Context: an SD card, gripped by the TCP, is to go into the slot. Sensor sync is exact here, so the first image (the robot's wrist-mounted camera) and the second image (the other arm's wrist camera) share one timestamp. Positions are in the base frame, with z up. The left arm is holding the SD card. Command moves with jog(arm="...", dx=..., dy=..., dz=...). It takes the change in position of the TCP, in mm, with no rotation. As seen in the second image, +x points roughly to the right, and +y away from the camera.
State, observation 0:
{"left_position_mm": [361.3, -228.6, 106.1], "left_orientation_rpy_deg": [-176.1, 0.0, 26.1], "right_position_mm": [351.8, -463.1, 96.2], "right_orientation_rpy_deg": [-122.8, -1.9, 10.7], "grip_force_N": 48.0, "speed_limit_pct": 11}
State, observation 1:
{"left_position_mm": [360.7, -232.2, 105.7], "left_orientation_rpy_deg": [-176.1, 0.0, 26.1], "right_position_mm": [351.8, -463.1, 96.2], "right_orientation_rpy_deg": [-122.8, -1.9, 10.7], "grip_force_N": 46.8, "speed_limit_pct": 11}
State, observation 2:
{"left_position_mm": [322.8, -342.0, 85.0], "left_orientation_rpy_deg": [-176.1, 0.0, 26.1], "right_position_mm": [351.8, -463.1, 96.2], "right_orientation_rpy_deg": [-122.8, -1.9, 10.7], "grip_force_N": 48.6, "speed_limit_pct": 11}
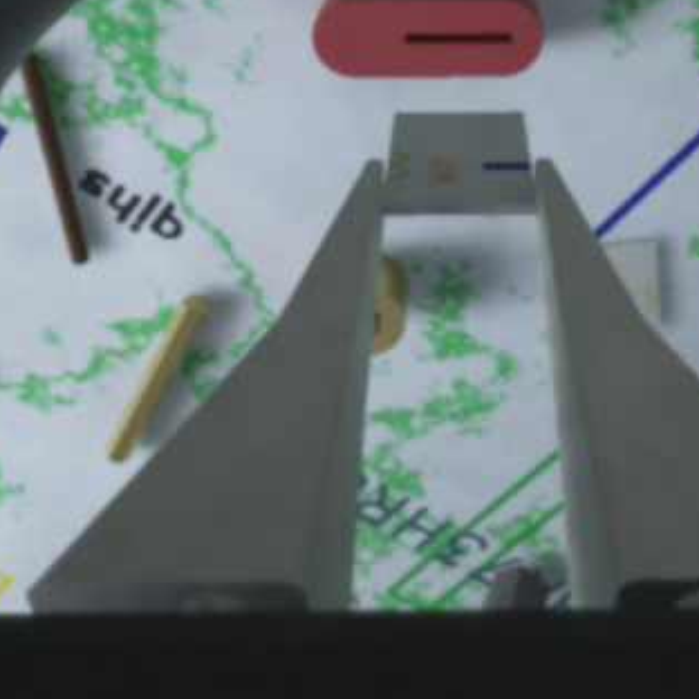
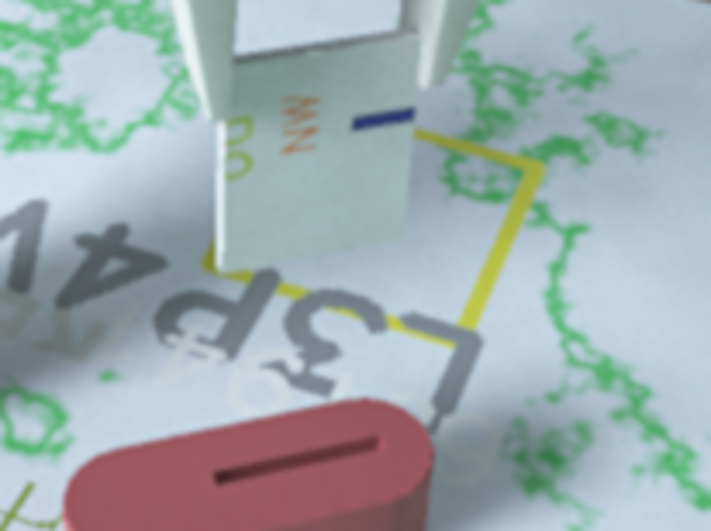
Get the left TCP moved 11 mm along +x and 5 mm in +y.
jog(arm="left", dx=11.0, dy=5.0, dz=0.0)
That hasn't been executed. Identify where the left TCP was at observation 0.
[361.3, -228.6, 106.1]
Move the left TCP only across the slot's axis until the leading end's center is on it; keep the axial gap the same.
jog(arm="left", dx=0.1, dy=-0.1, dz=0.0)
